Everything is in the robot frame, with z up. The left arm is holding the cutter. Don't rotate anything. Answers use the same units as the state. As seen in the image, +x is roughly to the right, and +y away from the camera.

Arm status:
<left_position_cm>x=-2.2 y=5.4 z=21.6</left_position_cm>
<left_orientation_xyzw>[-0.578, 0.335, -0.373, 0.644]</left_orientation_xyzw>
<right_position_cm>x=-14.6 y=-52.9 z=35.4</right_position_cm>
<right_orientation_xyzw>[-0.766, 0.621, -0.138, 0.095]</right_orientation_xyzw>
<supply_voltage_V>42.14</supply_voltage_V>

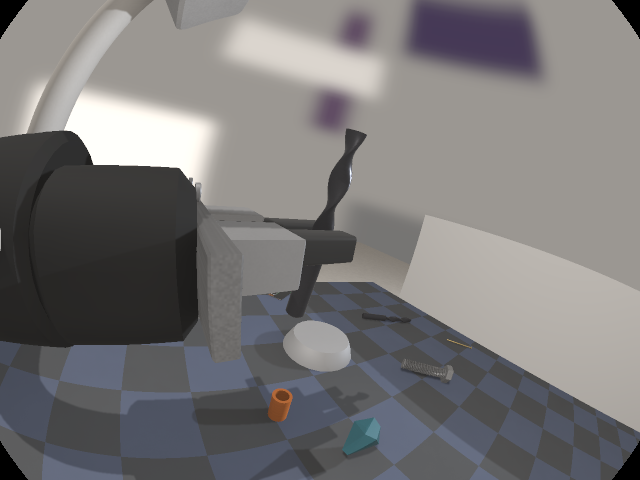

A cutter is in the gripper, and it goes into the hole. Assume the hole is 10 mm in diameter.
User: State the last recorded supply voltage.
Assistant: 42.14 V
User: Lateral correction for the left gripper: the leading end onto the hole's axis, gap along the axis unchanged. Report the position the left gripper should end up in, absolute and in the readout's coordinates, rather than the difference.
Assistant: x=-1.5 y=6.5 z=21.6
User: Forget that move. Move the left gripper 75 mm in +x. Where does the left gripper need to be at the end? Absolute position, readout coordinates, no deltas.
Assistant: x=5.3 y=5.4 z=21.6
